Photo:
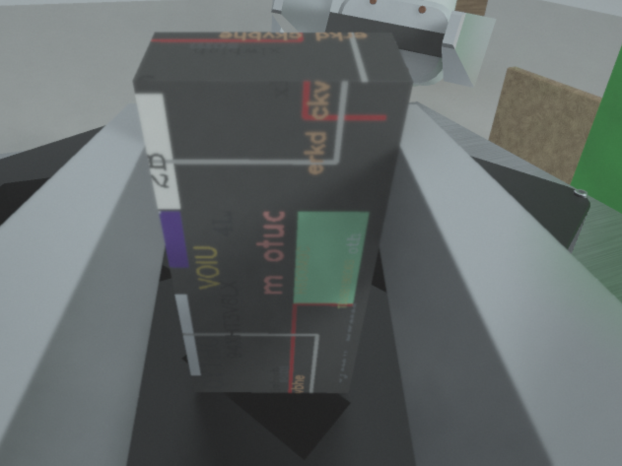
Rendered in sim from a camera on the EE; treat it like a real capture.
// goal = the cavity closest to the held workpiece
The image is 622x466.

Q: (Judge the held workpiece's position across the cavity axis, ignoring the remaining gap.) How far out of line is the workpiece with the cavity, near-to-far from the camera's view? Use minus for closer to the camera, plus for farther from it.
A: +3 mm

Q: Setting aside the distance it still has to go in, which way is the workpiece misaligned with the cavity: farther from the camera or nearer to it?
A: Farther

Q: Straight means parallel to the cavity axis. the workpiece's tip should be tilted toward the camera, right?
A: yes

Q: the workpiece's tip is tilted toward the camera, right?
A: no

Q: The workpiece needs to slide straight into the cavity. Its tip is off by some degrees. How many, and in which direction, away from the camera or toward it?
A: 11.0 degrees, away from the camera.

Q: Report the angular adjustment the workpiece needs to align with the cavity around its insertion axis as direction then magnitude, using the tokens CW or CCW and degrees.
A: CW 40.4

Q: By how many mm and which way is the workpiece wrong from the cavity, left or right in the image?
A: 2 mm right

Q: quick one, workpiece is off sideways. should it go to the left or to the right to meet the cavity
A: to the left
